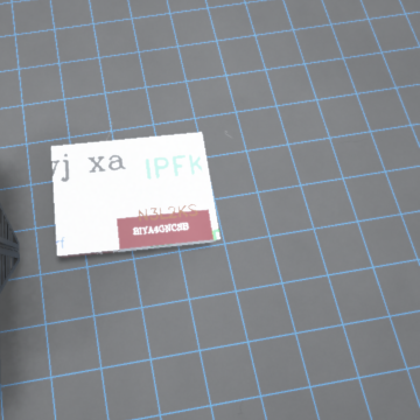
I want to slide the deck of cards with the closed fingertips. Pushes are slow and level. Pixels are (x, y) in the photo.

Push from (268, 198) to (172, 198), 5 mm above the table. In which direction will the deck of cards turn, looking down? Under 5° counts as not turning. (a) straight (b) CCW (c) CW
a
